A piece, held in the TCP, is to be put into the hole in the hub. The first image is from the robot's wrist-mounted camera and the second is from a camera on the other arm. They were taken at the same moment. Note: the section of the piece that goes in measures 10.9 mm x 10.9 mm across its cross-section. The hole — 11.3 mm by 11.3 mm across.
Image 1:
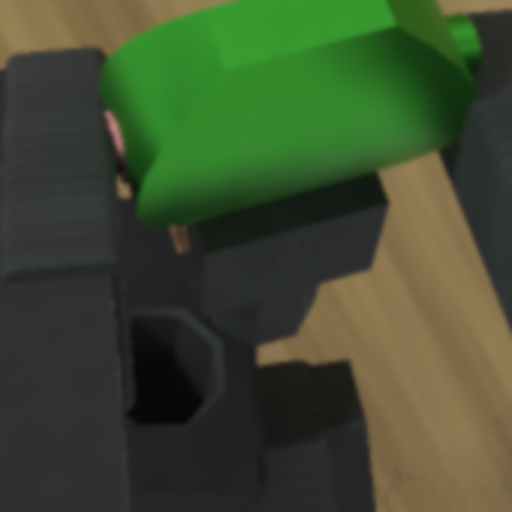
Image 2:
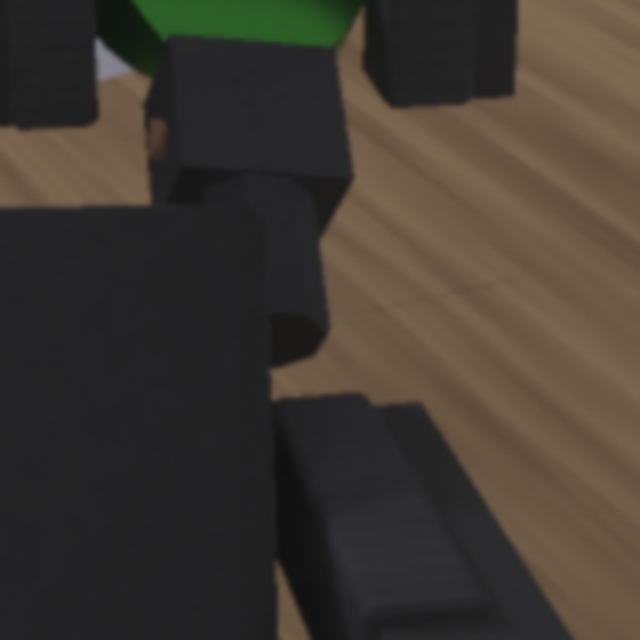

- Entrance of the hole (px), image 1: [159, 366]
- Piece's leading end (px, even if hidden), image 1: [258, 292]
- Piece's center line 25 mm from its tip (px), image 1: [273, 193]
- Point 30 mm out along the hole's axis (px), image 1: [188, 204]
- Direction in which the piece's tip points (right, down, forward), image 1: [-0.02, 0.58, 0.81]
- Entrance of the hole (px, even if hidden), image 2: [152, 299]
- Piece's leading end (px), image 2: [267, 342]
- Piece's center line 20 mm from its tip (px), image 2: [247, 162]
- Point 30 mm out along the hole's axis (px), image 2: [157, 64]
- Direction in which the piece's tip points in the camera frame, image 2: [0.01, 0.83, -0.56]
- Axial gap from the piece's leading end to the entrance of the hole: 1.0 mm
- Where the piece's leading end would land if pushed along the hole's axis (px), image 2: [267, 350]
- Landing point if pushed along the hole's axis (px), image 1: [257, 297]
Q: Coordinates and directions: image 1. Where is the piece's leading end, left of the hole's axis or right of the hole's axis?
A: Right
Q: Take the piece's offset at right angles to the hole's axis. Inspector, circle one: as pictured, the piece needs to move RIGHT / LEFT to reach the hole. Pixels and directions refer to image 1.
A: Left
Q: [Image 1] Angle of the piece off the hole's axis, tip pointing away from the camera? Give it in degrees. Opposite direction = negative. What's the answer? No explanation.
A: 9
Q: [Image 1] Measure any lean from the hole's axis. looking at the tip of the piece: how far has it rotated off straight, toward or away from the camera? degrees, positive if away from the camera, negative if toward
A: +9°
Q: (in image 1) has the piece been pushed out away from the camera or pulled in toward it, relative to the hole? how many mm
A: pushed out away from the camera, 9.7 mm
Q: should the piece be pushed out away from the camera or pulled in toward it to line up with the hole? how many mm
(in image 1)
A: pulled in toward the camera, 9.7 mm
